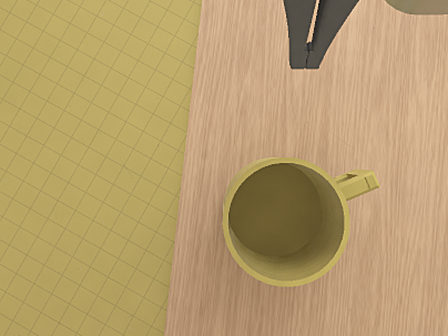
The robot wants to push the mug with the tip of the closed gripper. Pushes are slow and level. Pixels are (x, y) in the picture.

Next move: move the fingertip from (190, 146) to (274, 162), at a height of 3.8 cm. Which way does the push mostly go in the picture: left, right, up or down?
right

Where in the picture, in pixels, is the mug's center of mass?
(285, 209)

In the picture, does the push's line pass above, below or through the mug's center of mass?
Above it

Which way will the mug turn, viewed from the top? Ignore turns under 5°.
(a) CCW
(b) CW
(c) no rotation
b
